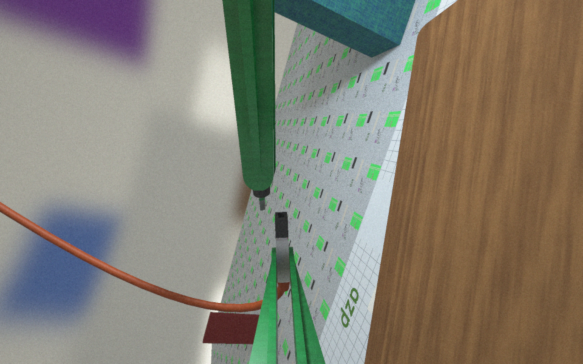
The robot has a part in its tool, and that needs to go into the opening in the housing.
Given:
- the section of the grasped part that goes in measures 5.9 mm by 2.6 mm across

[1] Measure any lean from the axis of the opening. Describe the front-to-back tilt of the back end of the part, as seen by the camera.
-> Leaning toward the camera
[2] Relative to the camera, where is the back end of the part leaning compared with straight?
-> Toward the camera
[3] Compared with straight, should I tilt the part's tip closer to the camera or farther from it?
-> Closer to the camera.
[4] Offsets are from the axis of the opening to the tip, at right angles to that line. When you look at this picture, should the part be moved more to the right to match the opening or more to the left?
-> right
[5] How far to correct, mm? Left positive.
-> -8.7 mm
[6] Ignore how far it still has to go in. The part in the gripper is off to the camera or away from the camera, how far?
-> Away from the camera, 6.2 mm.
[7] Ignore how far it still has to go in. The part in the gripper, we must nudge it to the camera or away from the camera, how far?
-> To the camera, 6.2 mm.
